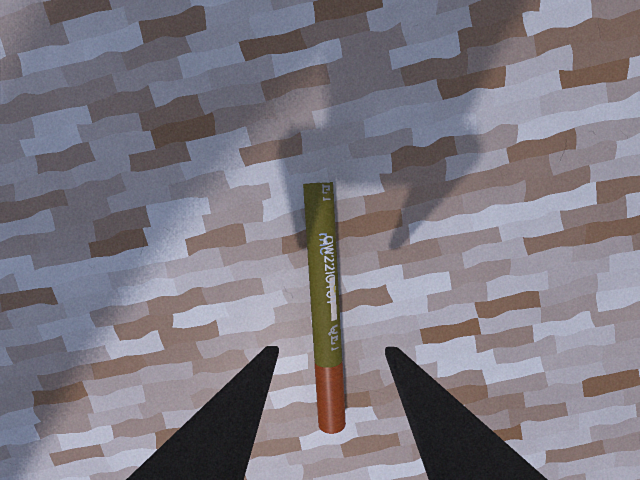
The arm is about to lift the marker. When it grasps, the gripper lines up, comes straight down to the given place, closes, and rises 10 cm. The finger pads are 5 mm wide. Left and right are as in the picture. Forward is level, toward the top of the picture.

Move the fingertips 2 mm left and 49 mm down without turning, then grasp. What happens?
It's held firmly, and lifts cleanly.
